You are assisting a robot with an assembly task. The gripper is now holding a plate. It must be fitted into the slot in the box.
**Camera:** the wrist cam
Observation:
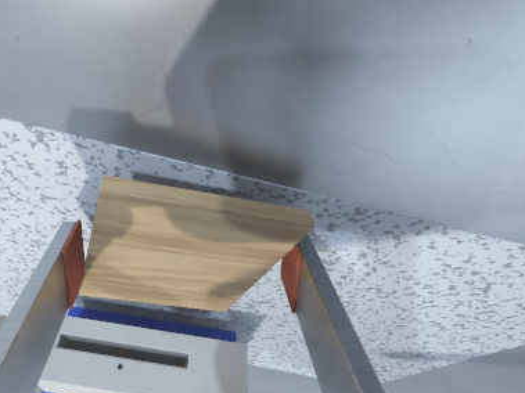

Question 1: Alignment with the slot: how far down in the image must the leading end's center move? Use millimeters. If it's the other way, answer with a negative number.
9.8
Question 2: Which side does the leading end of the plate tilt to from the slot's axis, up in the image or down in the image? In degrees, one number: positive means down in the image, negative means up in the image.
0.4
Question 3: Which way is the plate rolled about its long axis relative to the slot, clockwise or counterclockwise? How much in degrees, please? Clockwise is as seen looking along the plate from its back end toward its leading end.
counterclockwise, 5.4 deg
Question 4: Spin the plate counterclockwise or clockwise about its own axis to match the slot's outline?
clockwise
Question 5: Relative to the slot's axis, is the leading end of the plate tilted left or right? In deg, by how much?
left, 10.4 deg
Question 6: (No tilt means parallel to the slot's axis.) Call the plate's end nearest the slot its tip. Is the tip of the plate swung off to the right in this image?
No.
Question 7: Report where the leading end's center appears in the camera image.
[154, 297]
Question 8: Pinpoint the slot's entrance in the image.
[123, 350]
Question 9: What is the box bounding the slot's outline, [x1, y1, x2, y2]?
[56, 333, 189, 367]
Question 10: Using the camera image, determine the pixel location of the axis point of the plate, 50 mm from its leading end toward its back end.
[189, 241]
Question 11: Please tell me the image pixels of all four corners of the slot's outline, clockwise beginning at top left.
[61, 333], [189, 353], [187, 367], [56, 346]
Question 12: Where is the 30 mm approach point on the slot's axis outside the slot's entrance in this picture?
[121, 331]
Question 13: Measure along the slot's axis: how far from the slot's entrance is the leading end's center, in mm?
Can't tell exactly from nearly end-on: roughly 34 to 54 mm. A side view would settle it.
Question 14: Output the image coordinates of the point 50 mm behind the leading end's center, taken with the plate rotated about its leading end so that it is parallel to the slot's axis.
[159, 239]
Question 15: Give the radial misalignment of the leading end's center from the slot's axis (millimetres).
15.8 mm
